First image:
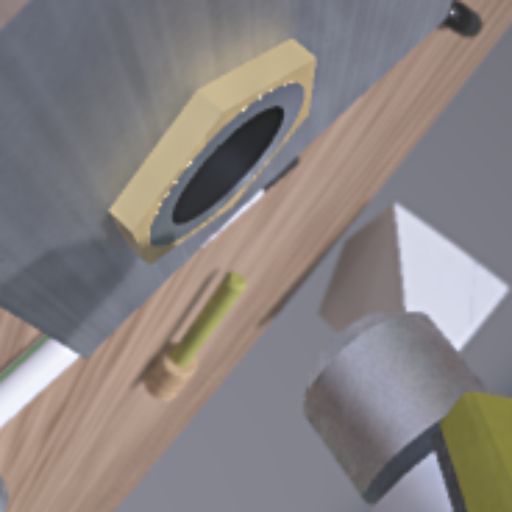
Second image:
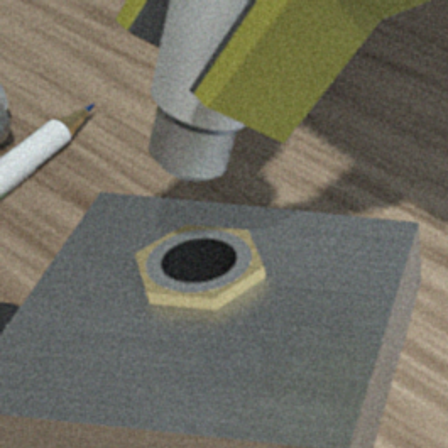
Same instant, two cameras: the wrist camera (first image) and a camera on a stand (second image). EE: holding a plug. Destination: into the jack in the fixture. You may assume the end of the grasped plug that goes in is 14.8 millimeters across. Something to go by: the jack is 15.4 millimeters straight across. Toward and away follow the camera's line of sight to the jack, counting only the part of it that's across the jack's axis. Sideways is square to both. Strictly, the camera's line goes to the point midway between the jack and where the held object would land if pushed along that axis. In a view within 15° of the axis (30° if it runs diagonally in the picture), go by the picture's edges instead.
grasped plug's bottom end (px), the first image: (354, 350)
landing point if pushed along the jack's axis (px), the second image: (202, 248)
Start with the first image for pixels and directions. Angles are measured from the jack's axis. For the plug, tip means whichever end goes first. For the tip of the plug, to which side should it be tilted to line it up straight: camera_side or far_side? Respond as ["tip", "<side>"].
["tip", "camera_side"]
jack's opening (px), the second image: (199, 260)
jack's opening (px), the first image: (228, 166)
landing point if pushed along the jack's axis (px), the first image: (199, 195)
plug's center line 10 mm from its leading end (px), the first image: (420, 436)
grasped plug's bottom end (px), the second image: (185, 166)
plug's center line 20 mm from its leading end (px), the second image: (208, 75)
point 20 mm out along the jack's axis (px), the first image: (385, 321)
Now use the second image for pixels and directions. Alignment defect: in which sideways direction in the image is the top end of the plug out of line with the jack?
Right
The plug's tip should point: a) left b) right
b
